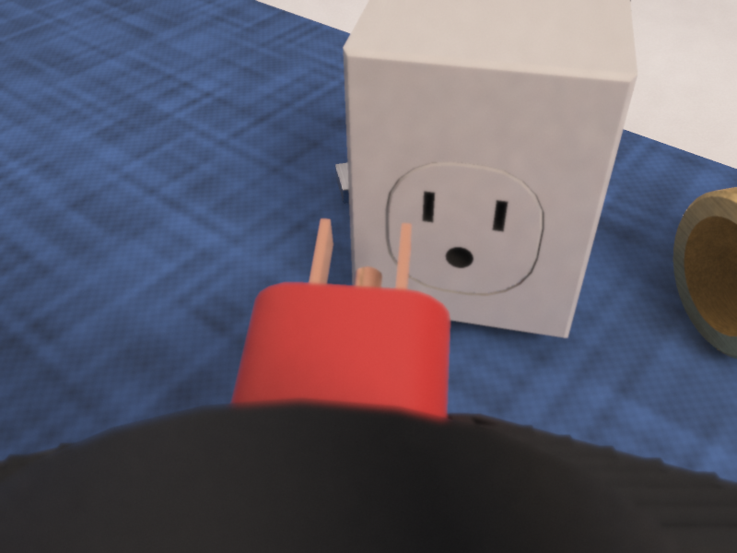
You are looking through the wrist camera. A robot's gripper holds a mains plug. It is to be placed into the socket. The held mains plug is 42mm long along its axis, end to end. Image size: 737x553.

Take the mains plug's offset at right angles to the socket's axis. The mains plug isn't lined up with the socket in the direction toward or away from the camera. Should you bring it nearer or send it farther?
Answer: Farther

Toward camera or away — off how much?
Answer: 3.5 mm toward the camera.

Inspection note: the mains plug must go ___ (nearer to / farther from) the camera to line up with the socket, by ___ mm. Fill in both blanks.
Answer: Farther from, 3.5 mm

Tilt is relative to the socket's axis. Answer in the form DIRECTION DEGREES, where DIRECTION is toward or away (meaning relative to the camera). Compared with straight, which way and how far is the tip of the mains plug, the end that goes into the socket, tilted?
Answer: toward 9.3

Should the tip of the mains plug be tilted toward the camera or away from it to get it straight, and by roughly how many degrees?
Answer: Away from the camera, 9.3°

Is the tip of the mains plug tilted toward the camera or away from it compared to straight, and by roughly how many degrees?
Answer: Toward the camera, 9.3°

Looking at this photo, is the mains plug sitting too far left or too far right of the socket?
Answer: It's sitting too far left.

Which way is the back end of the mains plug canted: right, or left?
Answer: It's canted right.

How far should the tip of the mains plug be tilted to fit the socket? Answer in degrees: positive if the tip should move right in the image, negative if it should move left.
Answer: +8.4°

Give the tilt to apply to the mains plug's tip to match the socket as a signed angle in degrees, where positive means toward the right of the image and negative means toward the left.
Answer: +8.4°
